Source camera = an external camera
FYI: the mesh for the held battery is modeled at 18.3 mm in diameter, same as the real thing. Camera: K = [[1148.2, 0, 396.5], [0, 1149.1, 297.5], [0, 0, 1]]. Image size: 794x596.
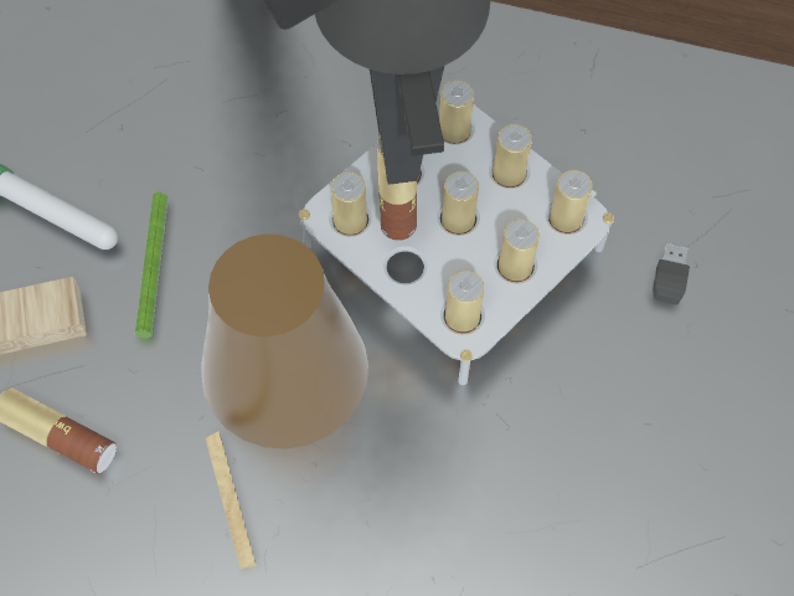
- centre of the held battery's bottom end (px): [398, 225]
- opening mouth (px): [405, 265]
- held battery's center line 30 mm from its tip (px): [397, 190]
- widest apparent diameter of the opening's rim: 38 px
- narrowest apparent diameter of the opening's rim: 33 px
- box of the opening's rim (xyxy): [386, 248, 424, 282]
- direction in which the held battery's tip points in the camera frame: [0.01, 0.52, 0.85]
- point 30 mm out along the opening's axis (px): [405, 237]
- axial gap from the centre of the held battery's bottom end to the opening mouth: 39.4 mm
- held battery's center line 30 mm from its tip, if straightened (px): [398, 194]
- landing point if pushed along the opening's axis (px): [398, 263]
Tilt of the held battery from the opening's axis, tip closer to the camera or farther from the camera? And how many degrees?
closer, 4.7°
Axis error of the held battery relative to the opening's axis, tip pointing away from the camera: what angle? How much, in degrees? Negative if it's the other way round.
-4.7
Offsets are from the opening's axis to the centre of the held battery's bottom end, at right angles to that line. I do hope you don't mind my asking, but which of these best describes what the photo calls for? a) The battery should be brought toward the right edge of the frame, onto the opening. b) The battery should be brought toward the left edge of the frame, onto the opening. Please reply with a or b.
a
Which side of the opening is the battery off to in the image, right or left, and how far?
Left, 3.7 mm
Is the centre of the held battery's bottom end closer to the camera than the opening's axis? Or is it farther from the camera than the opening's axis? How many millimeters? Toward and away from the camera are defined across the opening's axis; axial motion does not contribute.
farther, 1.4 mm
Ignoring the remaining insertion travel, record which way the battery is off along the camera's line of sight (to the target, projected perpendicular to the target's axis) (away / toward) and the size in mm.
Away, 1.4 mm
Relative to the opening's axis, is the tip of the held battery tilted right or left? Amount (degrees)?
right, 0.9°
